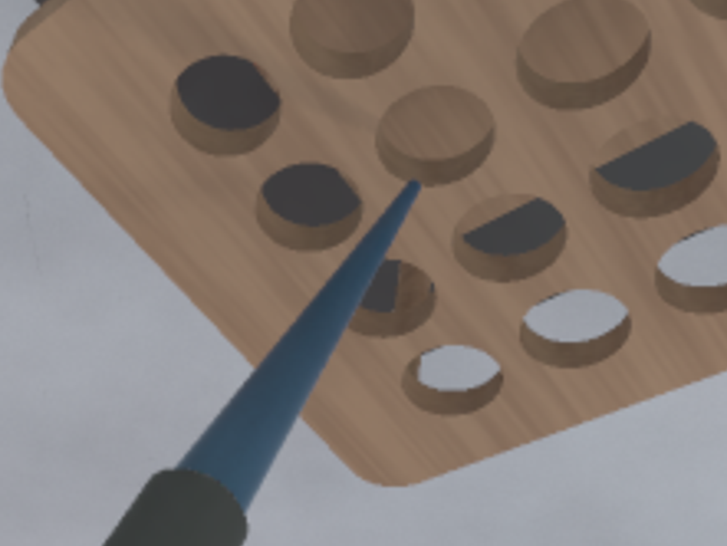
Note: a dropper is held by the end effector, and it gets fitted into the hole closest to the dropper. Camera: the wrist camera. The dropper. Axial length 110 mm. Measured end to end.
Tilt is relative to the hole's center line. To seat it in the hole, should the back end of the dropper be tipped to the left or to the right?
right
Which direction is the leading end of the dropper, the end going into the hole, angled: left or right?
right
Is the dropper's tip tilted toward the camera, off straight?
No.
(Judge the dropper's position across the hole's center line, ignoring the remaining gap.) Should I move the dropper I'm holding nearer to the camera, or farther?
I should move it nearer.
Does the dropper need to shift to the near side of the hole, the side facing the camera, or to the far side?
near
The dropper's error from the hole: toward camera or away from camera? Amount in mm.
Away from camera, 2 mm.
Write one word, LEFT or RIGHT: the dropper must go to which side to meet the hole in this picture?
RIGHT
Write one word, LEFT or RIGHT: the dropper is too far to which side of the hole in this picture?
LEFT
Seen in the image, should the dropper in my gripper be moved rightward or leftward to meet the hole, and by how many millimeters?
Rightward, 1 mm
